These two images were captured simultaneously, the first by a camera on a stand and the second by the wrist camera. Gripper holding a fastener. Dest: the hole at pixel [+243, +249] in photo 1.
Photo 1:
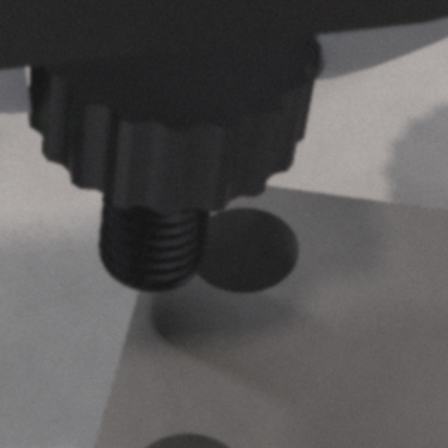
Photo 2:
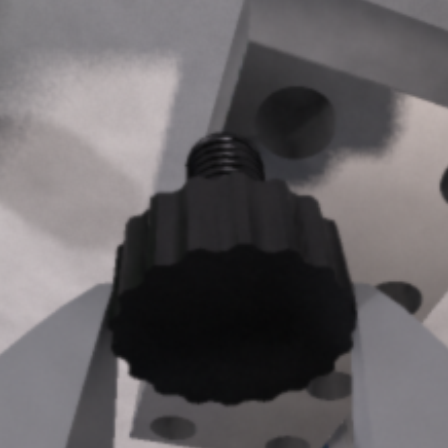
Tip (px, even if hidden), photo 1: (150, 255)
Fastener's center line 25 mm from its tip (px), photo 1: (161, 162)
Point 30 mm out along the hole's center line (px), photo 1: (244, 142)
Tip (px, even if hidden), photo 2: (224, 164)
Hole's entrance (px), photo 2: (295, 124)
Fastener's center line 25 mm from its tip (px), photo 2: (229, 227)
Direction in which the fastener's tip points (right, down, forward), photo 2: [-0.11, -0.74, 0.67]
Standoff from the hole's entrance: 8.8 mm
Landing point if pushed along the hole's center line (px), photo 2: (226, 144)
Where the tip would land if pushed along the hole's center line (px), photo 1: (152, 284)

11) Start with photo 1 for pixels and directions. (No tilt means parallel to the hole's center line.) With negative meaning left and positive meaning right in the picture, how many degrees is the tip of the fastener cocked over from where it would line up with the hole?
-6°

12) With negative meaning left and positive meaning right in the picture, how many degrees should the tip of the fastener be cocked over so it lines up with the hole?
6°

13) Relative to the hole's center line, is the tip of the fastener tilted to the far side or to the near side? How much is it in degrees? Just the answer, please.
Near side, 1°

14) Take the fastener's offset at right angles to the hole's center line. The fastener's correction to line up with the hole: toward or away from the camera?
Away

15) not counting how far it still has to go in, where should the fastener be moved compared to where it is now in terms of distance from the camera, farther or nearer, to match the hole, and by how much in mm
farther, 8.0 mm
